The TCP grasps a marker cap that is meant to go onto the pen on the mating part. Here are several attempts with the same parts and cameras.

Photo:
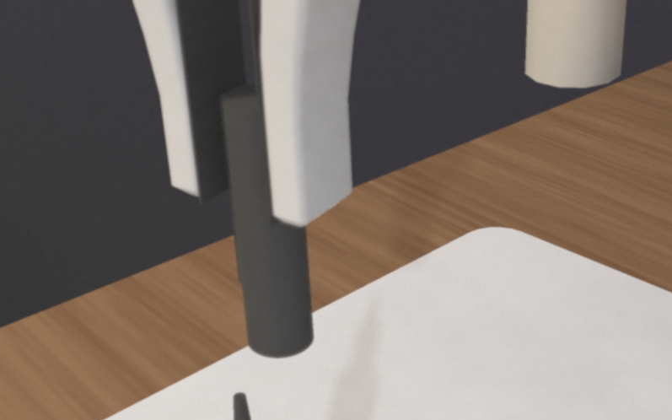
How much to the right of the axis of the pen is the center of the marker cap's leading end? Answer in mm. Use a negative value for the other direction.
8.3
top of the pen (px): (239, 396)

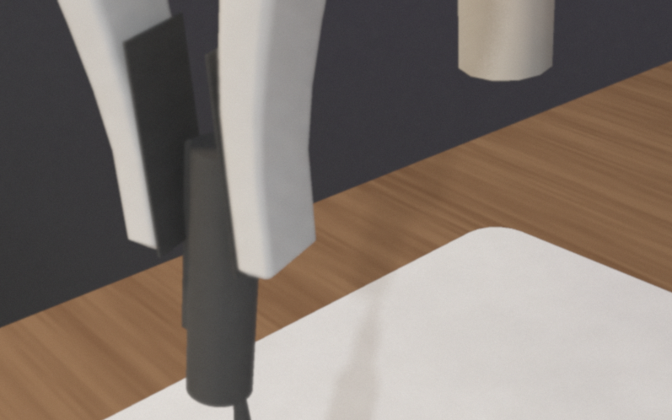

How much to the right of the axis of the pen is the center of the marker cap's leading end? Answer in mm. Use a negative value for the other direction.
-3.4
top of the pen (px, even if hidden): (239, 396)

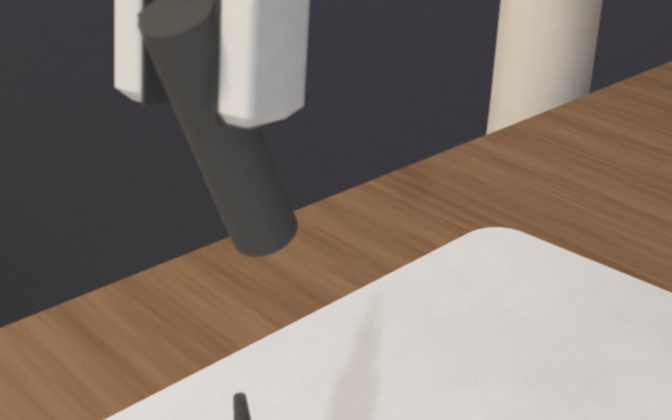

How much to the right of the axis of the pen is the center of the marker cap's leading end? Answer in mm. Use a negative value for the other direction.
7.4
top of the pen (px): (239, 396)

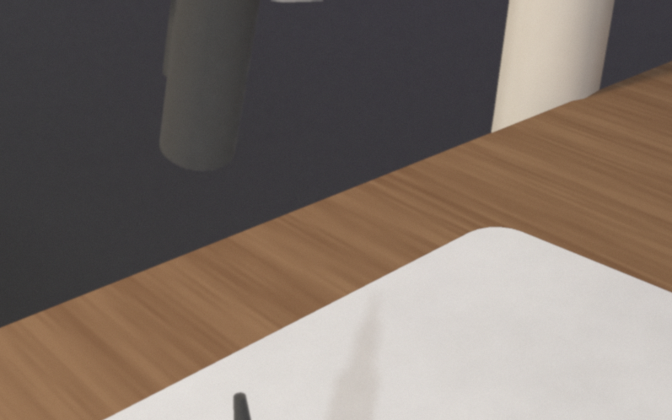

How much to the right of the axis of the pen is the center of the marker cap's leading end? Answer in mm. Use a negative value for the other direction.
-2.3
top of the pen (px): (239, 396)

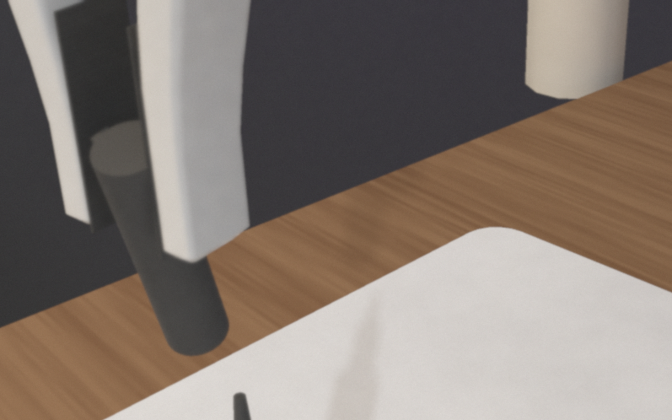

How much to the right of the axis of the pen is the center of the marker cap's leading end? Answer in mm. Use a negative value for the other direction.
-6.0
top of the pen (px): (239, 396)

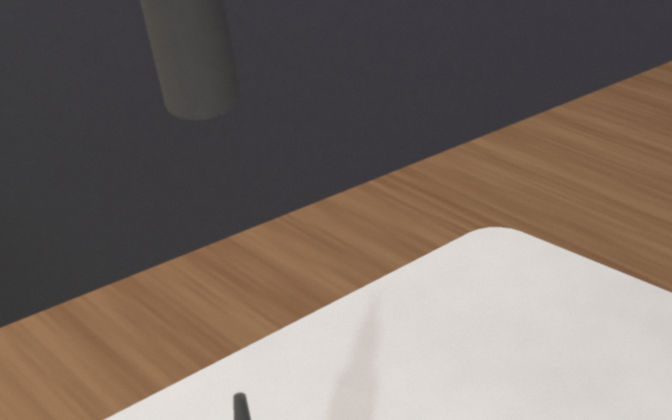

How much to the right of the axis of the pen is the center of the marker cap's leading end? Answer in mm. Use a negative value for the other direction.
-0.4
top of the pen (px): (239, 396)

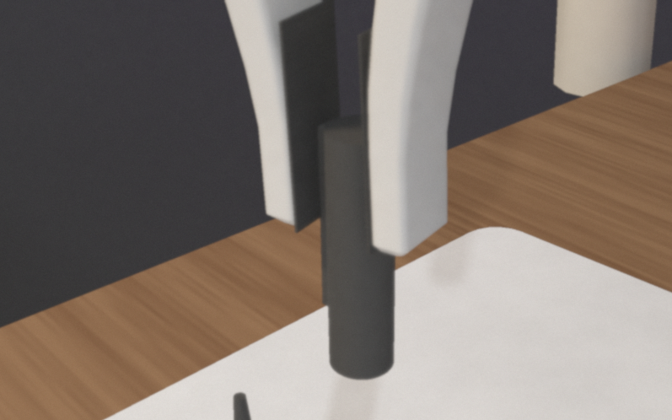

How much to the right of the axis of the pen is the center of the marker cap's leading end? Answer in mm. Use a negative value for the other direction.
22.4
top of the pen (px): (239, 396)

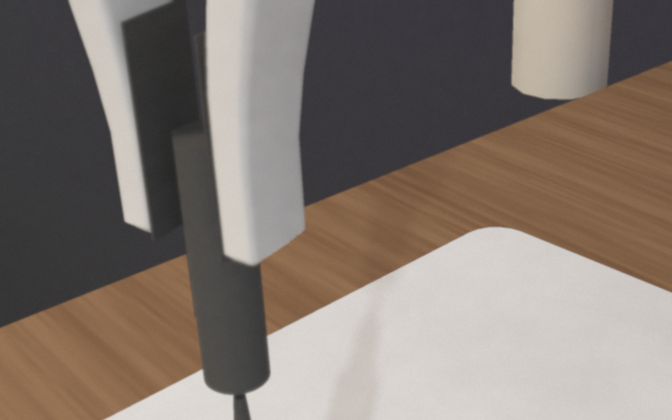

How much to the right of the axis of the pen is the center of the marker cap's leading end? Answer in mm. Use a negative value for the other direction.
0.0
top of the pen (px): (239, 396)
